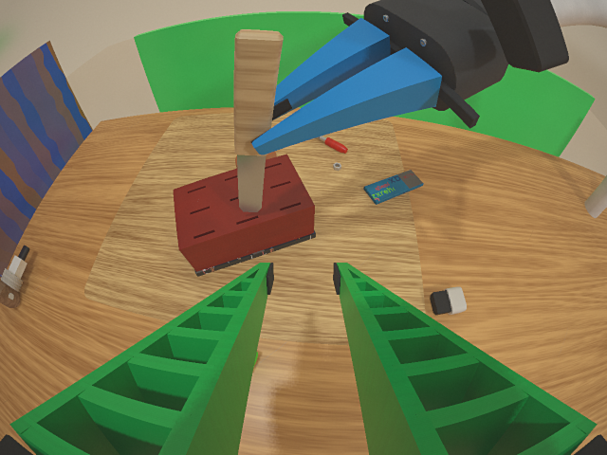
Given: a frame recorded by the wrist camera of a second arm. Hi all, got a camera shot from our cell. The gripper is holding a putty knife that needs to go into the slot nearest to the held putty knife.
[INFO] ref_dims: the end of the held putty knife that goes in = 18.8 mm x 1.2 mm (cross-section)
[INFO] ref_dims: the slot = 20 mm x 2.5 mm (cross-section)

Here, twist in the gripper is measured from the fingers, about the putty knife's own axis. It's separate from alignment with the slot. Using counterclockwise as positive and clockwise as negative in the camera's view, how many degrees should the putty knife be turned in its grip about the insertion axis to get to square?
+24°
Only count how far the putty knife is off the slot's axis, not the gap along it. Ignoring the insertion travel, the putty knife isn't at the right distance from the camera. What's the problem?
It's too far from the camera.
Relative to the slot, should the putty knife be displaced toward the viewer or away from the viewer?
Toward the viewer
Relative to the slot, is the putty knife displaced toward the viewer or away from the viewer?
Away from the viewer
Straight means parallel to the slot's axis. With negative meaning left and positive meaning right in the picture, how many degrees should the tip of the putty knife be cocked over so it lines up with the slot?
8°
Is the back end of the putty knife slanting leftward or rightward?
It slants rightward.
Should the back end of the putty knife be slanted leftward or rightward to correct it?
It should be slanted leftward.
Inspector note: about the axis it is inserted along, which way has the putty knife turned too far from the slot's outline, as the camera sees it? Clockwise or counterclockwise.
clockwise
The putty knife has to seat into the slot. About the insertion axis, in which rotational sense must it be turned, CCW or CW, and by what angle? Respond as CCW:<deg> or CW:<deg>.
CCW:17
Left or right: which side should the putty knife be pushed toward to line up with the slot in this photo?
left
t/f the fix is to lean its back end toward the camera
false
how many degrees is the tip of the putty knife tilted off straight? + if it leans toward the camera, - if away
-8°
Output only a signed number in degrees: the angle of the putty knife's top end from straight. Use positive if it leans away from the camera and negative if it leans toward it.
-8
